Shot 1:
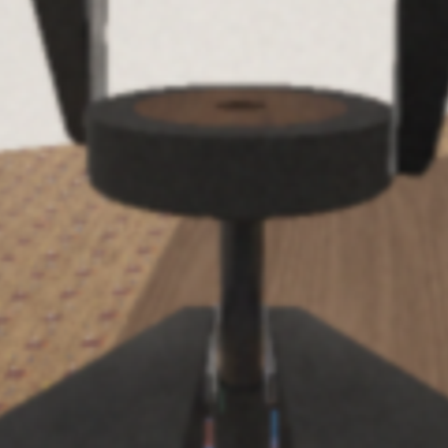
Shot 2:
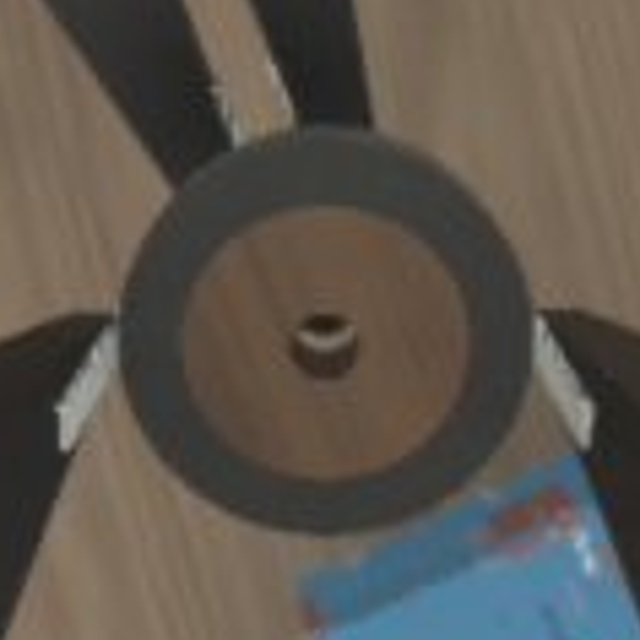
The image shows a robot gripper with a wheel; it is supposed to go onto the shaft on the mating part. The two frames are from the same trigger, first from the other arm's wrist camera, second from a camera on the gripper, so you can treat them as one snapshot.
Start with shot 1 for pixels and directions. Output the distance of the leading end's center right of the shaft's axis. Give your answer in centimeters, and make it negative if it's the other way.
0.0
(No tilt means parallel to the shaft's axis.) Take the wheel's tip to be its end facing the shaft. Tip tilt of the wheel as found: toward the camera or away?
As found, the tip is tilted 1.8° toward the camera.
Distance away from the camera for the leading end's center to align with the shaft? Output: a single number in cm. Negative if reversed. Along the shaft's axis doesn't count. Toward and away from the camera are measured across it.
0.0
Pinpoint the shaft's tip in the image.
(241, 215)
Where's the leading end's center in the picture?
(240, 177)
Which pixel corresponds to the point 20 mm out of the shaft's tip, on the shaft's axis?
(241, 96)
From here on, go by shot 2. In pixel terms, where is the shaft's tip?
(324, 308)
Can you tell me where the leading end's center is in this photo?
(325, 318)
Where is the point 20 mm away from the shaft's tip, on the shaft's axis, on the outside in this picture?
(324, 350)
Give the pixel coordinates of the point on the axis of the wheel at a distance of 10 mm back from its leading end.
(325, 342)
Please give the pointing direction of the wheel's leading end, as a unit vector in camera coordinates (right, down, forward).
[-0.01, -0.17, 0.99]
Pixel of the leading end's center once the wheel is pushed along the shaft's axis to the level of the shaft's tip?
(325, 305)
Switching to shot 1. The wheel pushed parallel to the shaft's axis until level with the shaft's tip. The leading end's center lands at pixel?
(240, 215)
